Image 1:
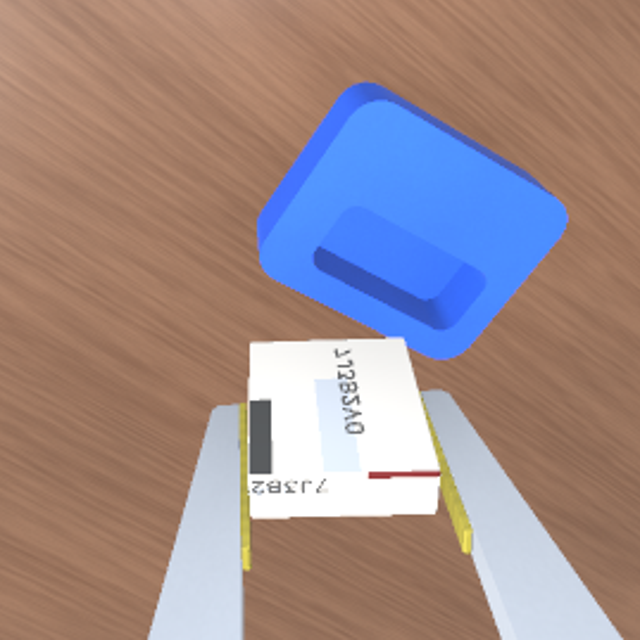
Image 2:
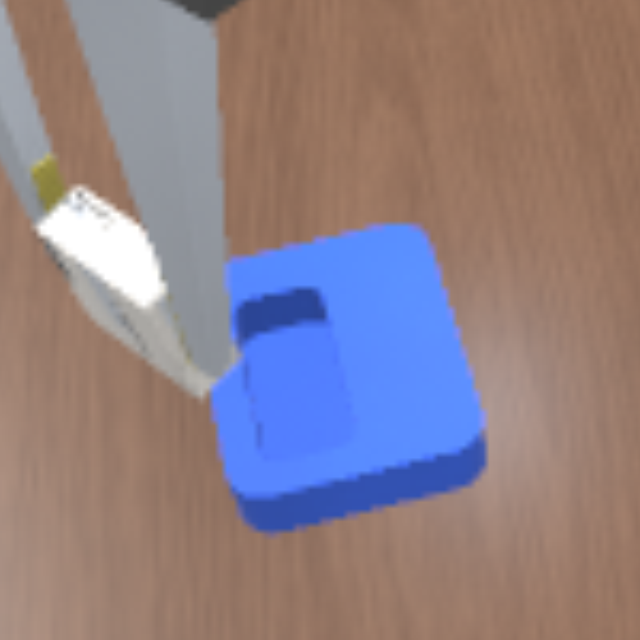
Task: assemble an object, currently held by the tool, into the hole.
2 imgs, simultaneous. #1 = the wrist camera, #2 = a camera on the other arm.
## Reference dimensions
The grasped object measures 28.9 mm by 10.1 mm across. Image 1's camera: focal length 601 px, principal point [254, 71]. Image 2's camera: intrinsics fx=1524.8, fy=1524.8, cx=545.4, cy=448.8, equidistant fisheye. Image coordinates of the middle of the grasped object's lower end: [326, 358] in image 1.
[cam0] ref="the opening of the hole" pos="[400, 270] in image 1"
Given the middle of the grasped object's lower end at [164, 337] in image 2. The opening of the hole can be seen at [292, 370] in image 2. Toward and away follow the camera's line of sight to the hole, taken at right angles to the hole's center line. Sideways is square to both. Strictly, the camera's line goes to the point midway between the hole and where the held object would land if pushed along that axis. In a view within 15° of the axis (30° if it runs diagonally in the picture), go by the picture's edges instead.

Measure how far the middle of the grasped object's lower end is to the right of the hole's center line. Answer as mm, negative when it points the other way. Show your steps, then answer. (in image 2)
Leading end at [164, 337], hole at [292, 370]
Gap along the axis ≈ 8.4 mm
Pushed straight in, it lands at [175, 367]
Its miss has a component of 111.2 px to the left
Scale that way ≈ 5.92 px/mm
Offset = 111.2 / 5.92 = 18.8 mm
=> -18.8
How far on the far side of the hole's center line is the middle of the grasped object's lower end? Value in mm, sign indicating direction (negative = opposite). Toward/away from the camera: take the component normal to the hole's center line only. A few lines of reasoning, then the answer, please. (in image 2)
Image 2: leading end at [164, 337], hole at [292, 370]
Image 1: leading end at [326, 358], hole at [400, 270]
Let g be the gap along the axis, d the offset away from image 2's camera, and s the offset to the right in image 2
s ≈ -18.8 mm
In image 2 it looks 10.6 mm out along the axis: 0.61 g + 0.79 d + 0.05 s = 10.6
In image 1 it looks 9.3 mm out along the axis: 0.61 g - 0.62 d - 0.49 s = 9.3
Solving: g = 8.4 mm, d = 8.1 mm
=> +8.1
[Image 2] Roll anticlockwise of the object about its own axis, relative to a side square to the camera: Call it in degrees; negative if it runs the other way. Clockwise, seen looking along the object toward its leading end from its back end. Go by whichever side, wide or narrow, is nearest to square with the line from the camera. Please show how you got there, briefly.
Across its leading end, its midline runs from [143, 358] to [185, 316]
Square to the camera, that would run from [138, 353] to [190, 321]
So it's rolled about 18° anticlockwise
=> +18
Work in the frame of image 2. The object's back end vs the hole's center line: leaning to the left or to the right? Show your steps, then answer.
Leading end at [164, 337]
20 mm back along its center line: [122, 265]
If it were straight, that would be at [137, 258]
The difference has a component of 16.7 px to the left
At about 6.4 px/mm, that's 16.7 / 6.4 = 2.6 mm
Its back end leans asin(2.6 / 20) = 7° that way, so its leading end points to the right
=> Left
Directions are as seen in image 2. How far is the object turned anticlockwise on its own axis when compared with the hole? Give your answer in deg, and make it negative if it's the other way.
+35
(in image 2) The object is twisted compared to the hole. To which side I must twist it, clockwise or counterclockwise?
Clockwise
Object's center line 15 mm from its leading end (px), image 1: [336, 432]
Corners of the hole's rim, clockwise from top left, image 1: [351, 200], [493, 277], [446, 335], [305, 263]
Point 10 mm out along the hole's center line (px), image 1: [415, 303]
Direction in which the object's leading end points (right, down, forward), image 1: [0.01, -0.39, 0.92]
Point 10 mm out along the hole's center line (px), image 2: [283, 334]
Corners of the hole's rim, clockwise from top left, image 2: [230, 303], [319, 282], [360, 442], [263, 466]
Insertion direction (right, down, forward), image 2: [0.01, 0.55, 0.84]
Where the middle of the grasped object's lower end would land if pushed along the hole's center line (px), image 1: [320, 328]
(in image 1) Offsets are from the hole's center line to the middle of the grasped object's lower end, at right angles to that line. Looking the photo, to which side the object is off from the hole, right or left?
Left
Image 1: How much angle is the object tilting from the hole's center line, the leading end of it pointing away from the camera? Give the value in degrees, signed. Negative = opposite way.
-6
